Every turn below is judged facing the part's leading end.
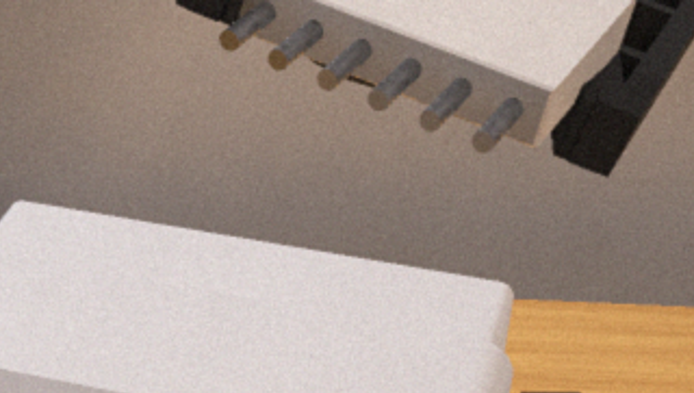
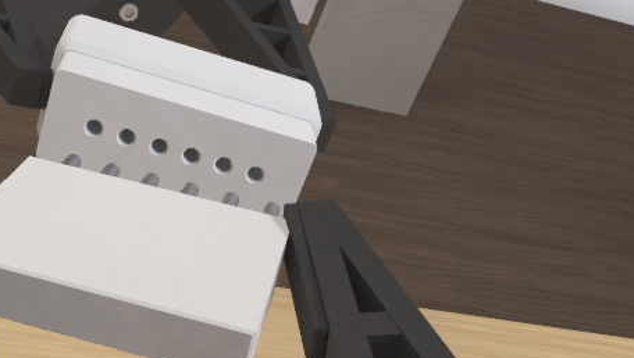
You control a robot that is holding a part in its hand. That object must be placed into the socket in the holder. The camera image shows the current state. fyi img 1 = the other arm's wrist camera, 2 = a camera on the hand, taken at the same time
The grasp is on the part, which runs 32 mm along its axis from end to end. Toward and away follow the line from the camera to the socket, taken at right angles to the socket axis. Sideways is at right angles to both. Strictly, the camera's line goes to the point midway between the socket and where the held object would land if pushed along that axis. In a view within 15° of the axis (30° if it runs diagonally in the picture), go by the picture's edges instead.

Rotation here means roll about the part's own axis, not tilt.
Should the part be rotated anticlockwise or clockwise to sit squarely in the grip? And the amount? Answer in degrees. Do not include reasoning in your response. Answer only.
10° clockwise
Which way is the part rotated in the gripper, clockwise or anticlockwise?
Anticlockwise
